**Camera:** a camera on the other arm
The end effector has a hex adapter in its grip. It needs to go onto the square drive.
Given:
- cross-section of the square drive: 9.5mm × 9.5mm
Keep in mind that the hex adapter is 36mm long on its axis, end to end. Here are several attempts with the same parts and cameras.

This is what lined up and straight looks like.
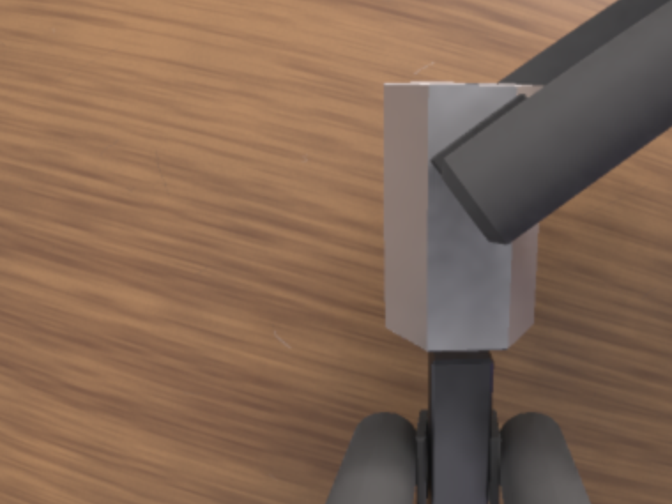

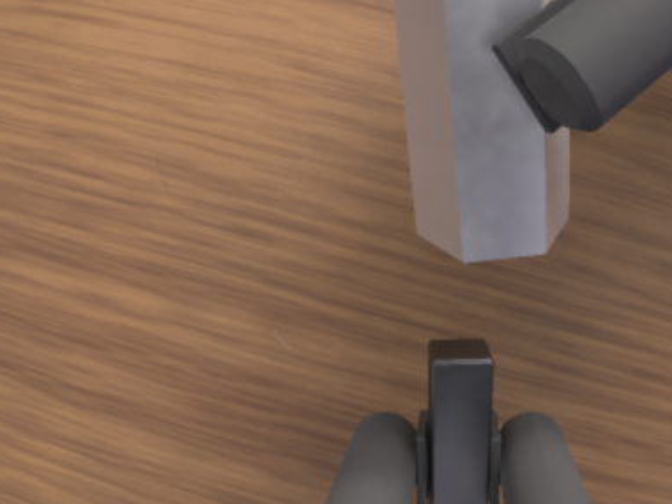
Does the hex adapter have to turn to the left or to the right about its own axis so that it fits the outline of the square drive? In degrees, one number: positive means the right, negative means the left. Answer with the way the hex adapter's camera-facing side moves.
0
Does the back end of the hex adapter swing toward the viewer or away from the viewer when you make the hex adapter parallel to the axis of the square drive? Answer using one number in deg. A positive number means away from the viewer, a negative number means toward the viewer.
15
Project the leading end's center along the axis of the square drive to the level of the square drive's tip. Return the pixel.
(490, 346)

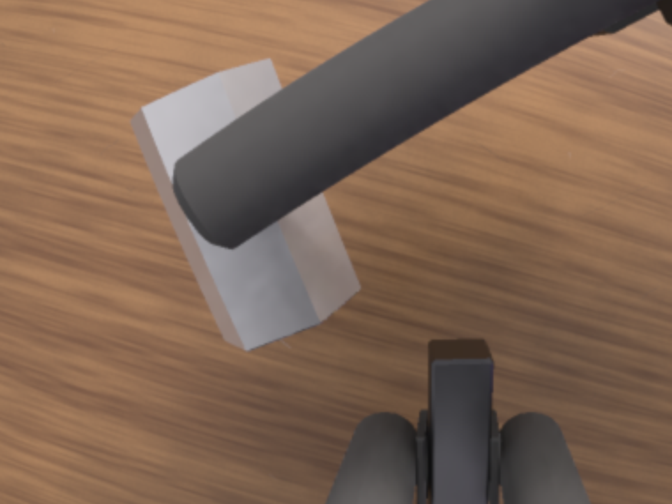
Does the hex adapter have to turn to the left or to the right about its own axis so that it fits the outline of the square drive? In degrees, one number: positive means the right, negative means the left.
0
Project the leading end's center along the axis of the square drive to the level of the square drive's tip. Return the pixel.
(294, 352)
